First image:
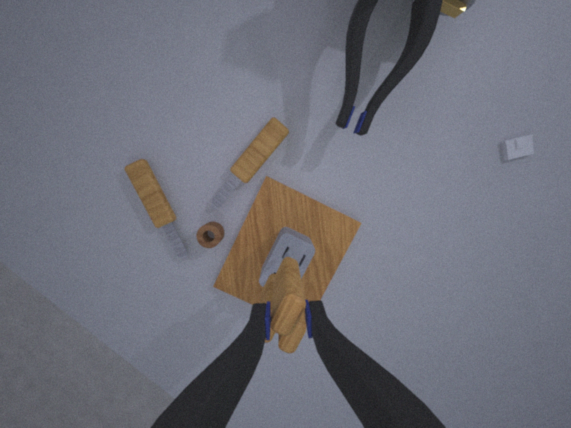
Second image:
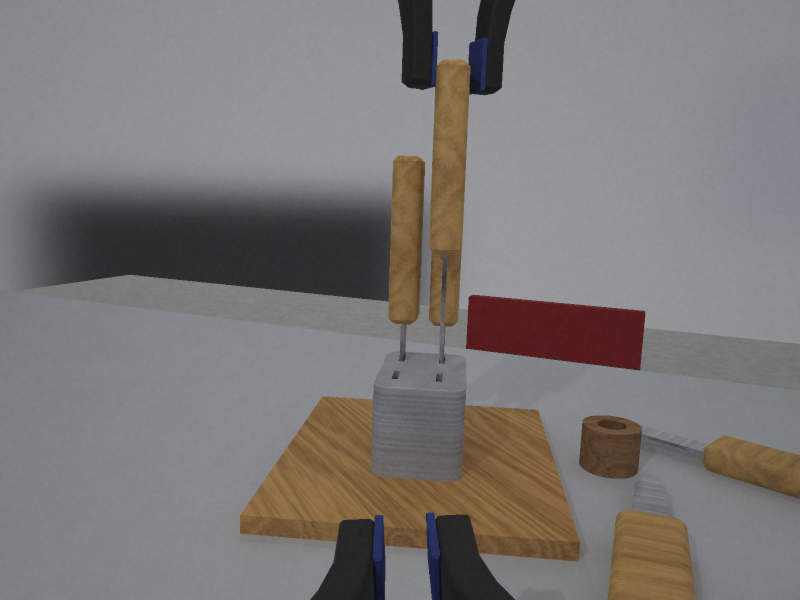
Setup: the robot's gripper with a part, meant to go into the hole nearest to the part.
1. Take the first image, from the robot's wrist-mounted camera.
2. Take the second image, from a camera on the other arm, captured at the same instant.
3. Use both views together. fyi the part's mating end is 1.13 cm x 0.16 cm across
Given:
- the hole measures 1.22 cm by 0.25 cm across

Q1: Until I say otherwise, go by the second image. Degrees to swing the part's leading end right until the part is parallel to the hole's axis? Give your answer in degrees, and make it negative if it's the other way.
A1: 0

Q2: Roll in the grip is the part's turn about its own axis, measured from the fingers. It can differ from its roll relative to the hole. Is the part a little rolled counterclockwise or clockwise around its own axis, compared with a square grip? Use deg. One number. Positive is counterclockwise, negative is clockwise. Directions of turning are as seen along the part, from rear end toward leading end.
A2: -29
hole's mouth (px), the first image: [285, 252]
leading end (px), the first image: [285, 254]
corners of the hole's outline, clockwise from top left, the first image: [287, 246], [289, 247], [283, 258], [281, 257]
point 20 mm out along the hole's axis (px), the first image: [285, 259]
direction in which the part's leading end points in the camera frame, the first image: [-0.02, -0.13, 0.99]
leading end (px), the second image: [441, 359]
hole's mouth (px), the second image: [439, 377]
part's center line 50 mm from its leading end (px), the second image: [446, 232]
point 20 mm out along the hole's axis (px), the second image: [441, 328]
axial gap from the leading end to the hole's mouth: 7.5 mm
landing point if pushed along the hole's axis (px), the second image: [440, 377]
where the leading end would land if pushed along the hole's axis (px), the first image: [285, 252]
